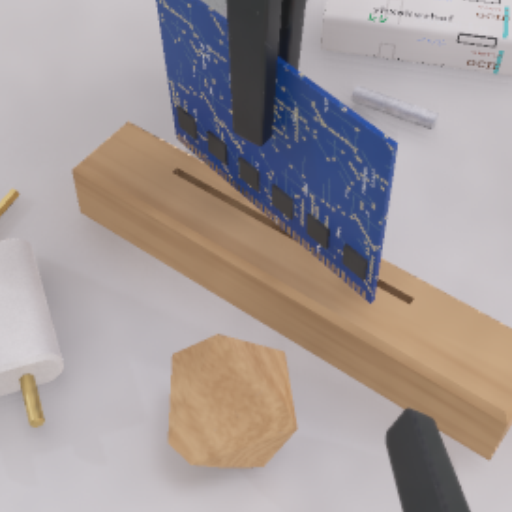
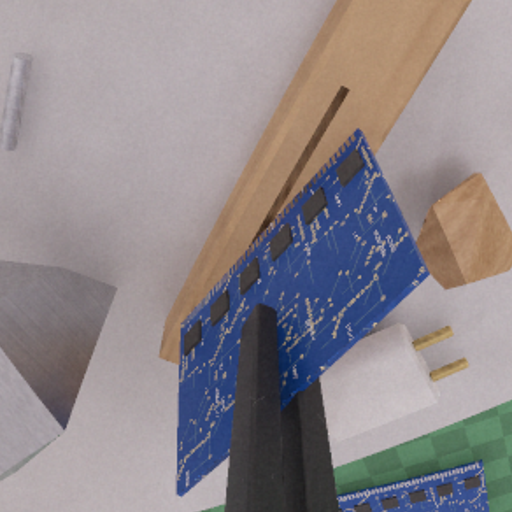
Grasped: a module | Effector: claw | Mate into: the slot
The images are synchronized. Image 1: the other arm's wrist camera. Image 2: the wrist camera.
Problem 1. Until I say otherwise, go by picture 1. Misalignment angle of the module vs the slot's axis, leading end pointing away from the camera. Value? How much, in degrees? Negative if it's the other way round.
4
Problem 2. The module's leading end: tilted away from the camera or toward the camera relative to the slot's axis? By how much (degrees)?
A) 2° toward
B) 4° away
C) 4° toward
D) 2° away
B
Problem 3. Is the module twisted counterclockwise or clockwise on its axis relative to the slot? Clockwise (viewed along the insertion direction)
Clockwise
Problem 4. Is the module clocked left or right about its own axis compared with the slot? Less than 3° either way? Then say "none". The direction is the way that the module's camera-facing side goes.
Left
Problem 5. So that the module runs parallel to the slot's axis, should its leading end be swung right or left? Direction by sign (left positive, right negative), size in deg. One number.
2
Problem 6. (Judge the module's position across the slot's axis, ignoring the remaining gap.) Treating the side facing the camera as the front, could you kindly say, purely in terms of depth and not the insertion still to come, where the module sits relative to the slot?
Behind it
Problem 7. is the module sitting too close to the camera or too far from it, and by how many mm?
too far from the camera, 3.6 mm
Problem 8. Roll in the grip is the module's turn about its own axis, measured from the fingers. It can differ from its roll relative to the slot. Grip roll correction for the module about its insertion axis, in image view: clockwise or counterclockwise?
counterclockwise
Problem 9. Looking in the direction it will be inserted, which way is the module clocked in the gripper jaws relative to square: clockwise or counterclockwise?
Clockwise
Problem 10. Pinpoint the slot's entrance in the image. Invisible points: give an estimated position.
(285, 231)
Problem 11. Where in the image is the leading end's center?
(268, 214)
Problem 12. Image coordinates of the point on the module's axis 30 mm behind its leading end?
(266, 148)
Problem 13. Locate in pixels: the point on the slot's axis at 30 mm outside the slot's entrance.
(290, 161)
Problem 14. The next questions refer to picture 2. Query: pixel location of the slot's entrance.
(273, 211)
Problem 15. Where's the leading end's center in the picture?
(263, 234)
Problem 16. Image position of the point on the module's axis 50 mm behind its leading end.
(278, 352)
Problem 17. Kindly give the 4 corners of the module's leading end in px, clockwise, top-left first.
(352, 132), (357, 135), (188, 321), (184, 319)
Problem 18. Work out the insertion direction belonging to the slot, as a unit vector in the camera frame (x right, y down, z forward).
[-0.04, -0.54, 0.84]
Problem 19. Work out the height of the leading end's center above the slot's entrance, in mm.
3.4 mm
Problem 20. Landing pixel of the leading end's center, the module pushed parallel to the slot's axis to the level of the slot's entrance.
(263, 229)
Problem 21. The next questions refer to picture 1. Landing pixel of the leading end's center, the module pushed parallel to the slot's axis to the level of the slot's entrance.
(268, 221)
